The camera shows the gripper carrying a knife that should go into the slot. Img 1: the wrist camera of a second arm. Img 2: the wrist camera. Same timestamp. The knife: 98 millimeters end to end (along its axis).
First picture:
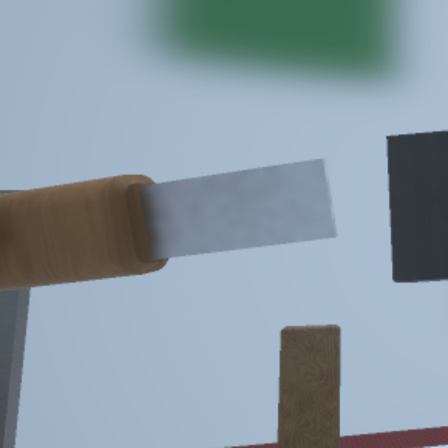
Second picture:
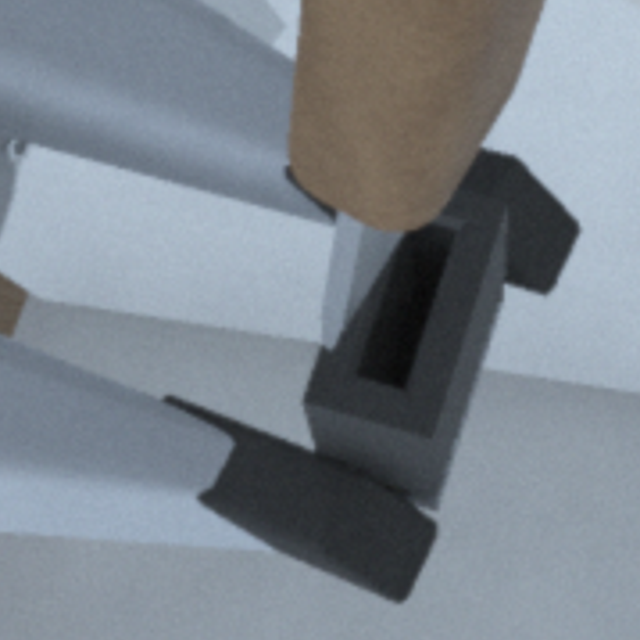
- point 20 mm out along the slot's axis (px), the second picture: (400, 228)
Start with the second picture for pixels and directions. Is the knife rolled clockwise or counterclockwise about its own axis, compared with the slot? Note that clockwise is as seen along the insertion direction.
clockwise
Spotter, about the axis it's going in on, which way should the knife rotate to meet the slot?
Counterclockwise
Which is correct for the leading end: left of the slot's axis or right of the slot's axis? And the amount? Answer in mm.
4 mm left
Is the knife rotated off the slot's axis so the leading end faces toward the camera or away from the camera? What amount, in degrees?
1° away
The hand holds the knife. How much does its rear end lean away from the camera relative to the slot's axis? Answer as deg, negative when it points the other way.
-1
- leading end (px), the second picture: (366, 282)
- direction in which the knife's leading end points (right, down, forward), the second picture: [-0.14, 0.42, 0.90]
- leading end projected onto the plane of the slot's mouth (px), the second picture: (372, 323)
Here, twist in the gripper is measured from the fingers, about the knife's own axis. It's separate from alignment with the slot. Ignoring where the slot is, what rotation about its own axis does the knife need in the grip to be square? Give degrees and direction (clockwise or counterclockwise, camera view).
29° counterclockwise
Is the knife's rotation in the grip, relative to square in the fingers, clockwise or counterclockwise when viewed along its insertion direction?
Clockwise
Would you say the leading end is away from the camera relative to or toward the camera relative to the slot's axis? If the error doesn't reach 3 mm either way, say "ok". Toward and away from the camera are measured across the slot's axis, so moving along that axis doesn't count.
ok
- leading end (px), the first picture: (330, 197)
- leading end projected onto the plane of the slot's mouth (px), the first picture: (394, 192)
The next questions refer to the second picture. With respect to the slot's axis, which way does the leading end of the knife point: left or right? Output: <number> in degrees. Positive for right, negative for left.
-7
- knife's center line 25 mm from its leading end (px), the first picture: (213, 214)
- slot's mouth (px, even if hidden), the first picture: (399, 212)
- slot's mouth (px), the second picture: (407, 299)
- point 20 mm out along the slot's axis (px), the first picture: (297, 221)
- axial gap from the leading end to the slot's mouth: 12 mm
